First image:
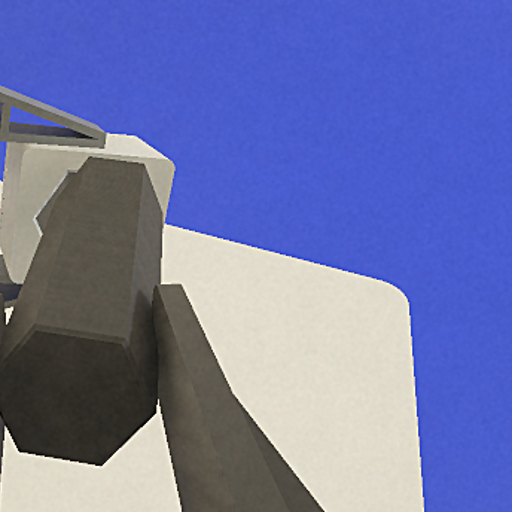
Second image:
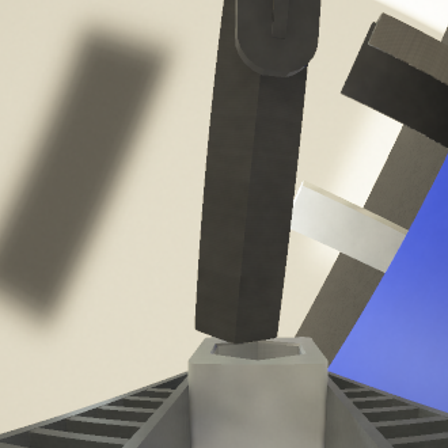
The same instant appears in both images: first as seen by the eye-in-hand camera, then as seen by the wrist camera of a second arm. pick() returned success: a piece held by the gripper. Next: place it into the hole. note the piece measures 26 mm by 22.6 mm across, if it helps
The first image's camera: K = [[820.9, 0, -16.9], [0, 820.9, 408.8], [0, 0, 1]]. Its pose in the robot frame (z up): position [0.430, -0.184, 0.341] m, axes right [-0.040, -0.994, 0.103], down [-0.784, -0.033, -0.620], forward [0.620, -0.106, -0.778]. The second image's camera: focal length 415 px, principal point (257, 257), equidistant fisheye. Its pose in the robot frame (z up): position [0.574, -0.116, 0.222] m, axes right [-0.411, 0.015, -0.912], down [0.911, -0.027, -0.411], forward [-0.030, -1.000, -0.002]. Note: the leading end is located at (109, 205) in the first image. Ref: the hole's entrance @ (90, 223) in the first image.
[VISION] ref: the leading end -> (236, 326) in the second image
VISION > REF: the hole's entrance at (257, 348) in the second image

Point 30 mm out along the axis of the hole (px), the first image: (115, 258)
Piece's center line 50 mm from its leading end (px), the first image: (92, 286)
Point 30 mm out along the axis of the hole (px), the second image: (257, 241)
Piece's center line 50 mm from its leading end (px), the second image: (253, 146)
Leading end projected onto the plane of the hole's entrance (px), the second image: (236, 346)
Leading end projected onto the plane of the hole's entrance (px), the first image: (104, 199)
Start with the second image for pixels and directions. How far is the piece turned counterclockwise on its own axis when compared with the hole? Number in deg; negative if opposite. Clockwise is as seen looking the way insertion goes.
1
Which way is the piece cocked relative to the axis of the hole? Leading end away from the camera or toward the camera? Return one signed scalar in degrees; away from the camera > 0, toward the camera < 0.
15
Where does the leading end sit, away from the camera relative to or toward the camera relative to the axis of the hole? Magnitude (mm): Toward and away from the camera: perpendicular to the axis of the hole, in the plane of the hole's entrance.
Away, 2.8 mm
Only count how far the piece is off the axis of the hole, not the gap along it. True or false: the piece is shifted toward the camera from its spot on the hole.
False
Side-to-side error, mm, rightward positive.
-6.0 mm
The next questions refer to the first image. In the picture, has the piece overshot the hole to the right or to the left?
It has overshot to the right.
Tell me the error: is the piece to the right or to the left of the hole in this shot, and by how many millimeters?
To the right, 3.2 millimeters
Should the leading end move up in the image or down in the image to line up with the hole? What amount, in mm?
Down, 5.8 mm
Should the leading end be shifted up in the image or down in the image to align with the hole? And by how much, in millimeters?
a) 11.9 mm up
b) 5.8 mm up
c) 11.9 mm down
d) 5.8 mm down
d
